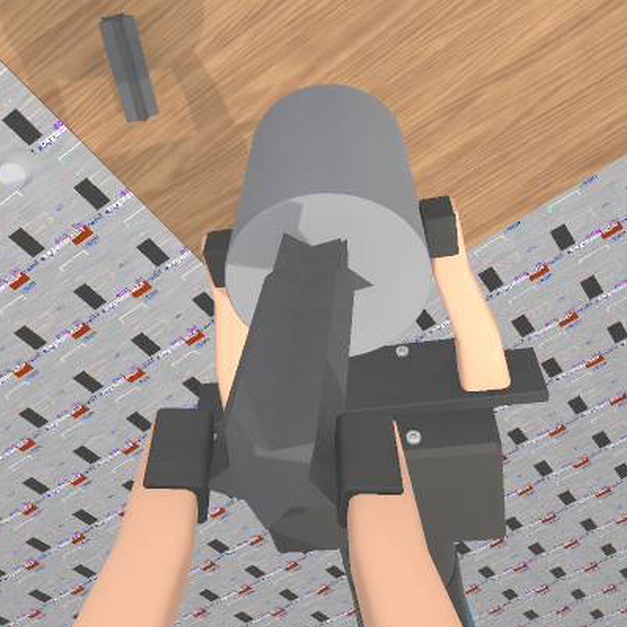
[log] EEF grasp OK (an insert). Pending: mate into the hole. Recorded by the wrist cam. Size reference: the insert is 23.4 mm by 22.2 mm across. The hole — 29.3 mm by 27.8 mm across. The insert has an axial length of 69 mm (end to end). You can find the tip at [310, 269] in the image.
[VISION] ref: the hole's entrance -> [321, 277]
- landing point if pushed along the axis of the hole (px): [311, 235]

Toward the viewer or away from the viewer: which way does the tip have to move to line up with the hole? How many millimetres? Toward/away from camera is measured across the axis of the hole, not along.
14.6 mm away

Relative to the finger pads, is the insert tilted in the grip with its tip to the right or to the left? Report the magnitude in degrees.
8° right
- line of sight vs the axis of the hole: 37°
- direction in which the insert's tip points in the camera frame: [0.15, -0.46, 0.88]
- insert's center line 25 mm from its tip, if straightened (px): [307, 335]

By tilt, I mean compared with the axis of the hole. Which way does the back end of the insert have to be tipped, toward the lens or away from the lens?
Away from the lens

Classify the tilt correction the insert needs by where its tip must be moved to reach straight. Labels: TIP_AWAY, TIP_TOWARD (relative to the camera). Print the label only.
TIP_TOWARD
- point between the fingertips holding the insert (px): [274, 430]

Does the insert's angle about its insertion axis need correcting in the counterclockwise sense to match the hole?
Yes.

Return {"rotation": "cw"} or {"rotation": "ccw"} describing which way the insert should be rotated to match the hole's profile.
{"rotation": "ccw"}
